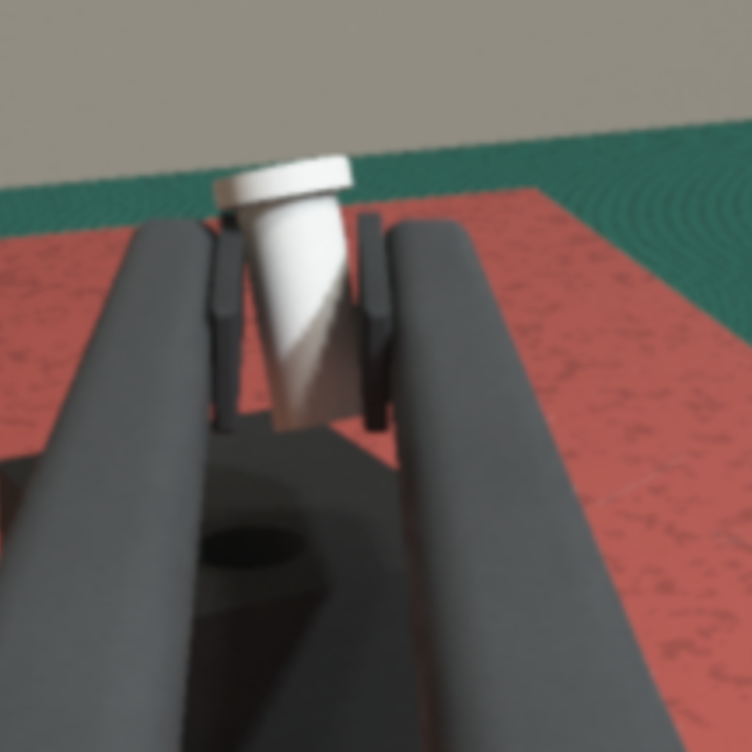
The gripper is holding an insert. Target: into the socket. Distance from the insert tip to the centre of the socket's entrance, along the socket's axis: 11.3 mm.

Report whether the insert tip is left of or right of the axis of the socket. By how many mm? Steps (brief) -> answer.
Bottom at (325, 421), socket at (249, 547)
Gap along the axis ≈ 11.3 mm
Pushed straight in, it lands at (332, 577)
Its miss has a component of 81.9 px right
Scale that way ≈ 14.02 px/mm
Offset = 81.9 / 14.02 = 5.8 mm
Final answer: 5.8 mm right
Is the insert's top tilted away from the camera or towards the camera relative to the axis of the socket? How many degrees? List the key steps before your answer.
If it were straight, the insert would be seen about 71° from end-on
It's seen about 87° from end-on
Its top leans 87 - 71 = 16° away from the camera, so its bottom points towards the camera
Final answer: 16° away
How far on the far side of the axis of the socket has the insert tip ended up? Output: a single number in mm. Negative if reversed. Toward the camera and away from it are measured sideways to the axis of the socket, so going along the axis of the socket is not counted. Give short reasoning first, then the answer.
Bottom at (325, 421), socket at (249, 547)
Gap along the axis ≈ 11.3 mm
Pushed straight in, it lands at (332, 577)
Its miss has a component of 34.4 px towards the camera
Scale that way ≈ 5.38 px/mm
Offset = 34.4 / 5.38 = 6.4 mm
Final answer: -6.4
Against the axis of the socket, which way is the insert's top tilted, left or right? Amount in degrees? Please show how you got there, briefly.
Bottom at (325, 421)
10 mm back along its center line: (299, 278)
If it were straight, that would be at (319, 281)
The difference has a component of 18.9 px left
At about 14.37 px/mm, that's 18.9 / 14.37 = 1.3 mm
Its top leans asin(1.3 / 10) = 7° that way, so its bottom points right
Final answer: 7° left
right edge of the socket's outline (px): (306, 544)
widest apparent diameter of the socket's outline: 115 px
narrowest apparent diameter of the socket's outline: 43 px
